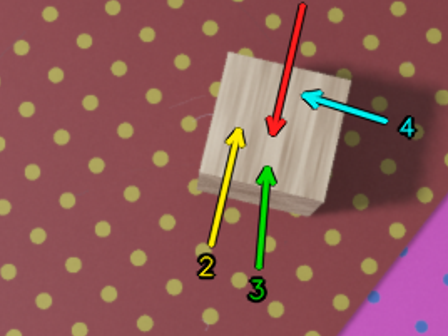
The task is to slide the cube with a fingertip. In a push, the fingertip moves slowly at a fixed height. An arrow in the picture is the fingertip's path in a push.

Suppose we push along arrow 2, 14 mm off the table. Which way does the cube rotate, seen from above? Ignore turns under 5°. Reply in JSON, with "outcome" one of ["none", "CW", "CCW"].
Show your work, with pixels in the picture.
The push goes from [211, 244] to [238, 130].
In the picture, it goes mostly up.
The center of mass is at [269, 137]. Projected to the push's height, it's at [268, 141].
The push's line passes left of the center of mass.
Pushing up, left of the center of mass, turns it clockwise.
Answer: {"outcome": "CW"}
